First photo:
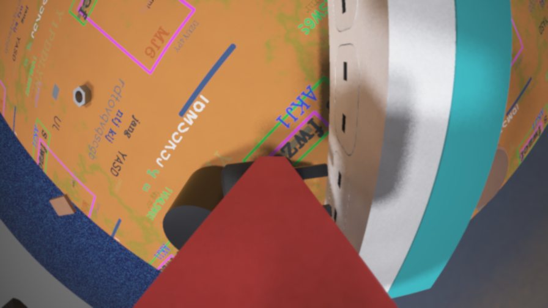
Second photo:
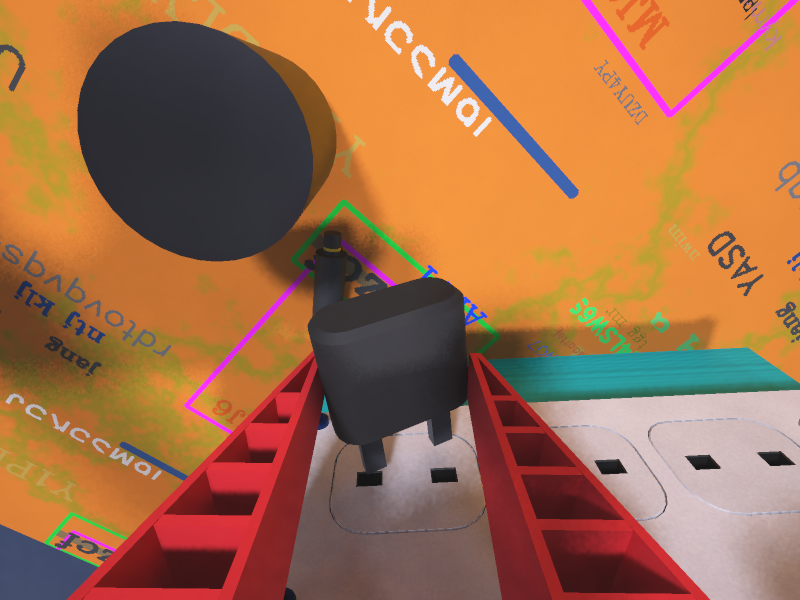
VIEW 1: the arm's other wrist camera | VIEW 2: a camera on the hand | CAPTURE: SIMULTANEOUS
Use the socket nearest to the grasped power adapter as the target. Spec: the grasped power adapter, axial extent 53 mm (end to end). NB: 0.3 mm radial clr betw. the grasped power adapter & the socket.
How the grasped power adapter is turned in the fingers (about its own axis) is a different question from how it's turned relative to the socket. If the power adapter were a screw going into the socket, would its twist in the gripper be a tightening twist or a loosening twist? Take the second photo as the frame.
It would be a loosening twist of 23 degrees.
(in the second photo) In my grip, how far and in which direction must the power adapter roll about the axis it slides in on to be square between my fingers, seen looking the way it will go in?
23° clockwise
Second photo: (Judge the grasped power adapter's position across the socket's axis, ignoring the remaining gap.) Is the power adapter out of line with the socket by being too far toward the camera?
No
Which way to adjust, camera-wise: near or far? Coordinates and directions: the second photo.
Near.
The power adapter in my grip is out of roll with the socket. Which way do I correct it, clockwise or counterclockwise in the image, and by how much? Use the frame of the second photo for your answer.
Clockwise, by 21°.
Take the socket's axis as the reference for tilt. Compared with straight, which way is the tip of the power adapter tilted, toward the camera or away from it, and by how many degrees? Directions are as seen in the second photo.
Away from the camera, 2°
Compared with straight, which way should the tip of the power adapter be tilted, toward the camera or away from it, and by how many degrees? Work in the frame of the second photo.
Toward the camera, 2°
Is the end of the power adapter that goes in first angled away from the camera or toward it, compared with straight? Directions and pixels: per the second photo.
away
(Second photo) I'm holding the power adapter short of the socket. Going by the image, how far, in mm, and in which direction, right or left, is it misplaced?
0.8 mm, right
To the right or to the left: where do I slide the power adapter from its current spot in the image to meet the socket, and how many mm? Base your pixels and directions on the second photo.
To the left, 0.8 mm
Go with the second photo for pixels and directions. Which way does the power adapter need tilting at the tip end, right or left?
Left
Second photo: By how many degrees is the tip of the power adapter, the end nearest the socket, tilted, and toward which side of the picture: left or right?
5° to the right
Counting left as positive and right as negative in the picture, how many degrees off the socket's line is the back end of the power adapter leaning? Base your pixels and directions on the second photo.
5°
